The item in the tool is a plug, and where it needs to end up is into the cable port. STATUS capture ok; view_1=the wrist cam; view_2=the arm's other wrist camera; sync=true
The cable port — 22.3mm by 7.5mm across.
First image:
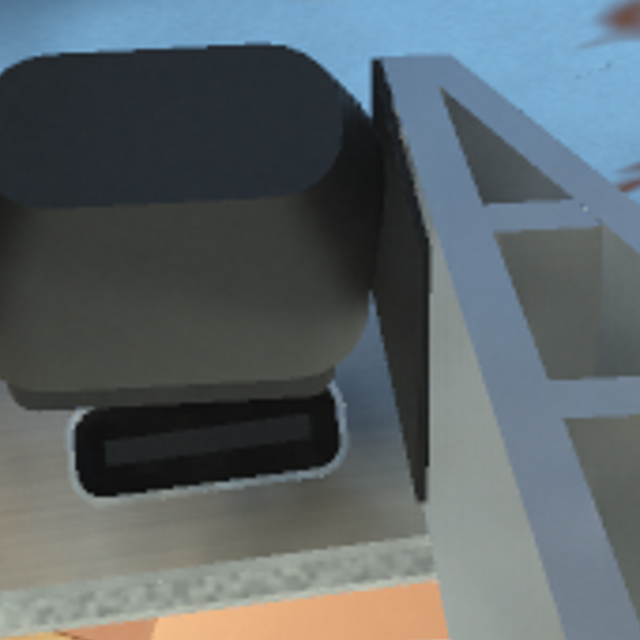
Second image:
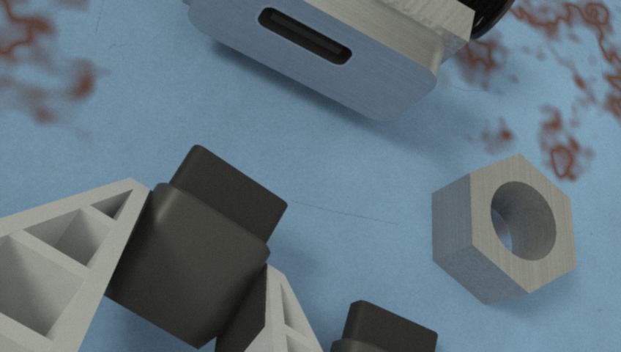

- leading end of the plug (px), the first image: (170, 356)
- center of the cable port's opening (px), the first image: (205, 438)
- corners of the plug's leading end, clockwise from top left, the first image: (7, 318), (328, 301), (337, 396), (8, 414)
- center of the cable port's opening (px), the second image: (305, 36)
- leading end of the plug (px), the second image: (240, 176)
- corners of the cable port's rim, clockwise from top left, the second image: (266, 3), (356, 51), (341, 67), (254, 22)
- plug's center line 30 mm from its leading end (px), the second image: (157, 312)
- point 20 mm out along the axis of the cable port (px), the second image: (279, 109)
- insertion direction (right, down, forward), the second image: [0.26, -0.85, 0.46]
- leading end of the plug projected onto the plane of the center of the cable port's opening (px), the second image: (293, 31)
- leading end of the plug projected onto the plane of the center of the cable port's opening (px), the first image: (239, 432)
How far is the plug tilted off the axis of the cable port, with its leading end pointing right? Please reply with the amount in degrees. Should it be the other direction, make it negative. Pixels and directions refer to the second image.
11
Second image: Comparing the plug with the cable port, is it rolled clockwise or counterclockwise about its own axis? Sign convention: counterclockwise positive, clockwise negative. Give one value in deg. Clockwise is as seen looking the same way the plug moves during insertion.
-3
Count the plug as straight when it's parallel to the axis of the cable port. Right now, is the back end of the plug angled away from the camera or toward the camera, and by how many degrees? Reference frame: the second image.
Away from the camera, 11 degrees
